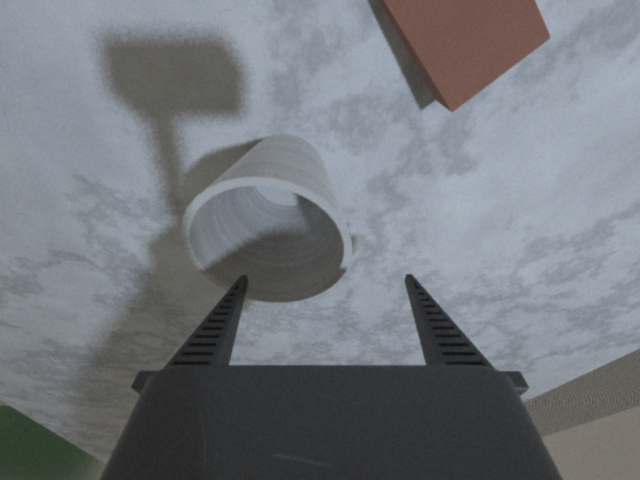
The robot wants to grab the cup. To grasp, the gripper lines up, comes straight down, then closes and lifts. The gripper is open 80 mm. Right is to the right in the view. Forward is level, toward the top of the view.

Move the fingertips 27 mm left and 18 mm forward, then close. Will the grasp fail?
No.

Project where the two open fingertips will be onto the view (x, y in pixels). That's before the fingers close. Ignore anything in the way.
(183, 252) and (355, 251)

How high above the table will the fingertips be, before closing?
74 mm

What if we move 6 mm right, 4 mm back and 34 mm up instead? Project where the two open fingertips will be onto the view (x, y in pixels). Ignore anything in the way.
(245, 346) and (437, 346)

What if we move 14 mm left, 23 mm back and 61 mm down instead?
(252, 235) and (359, 234)

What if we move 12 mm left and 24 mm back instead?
(234, 305) and (375, 304)
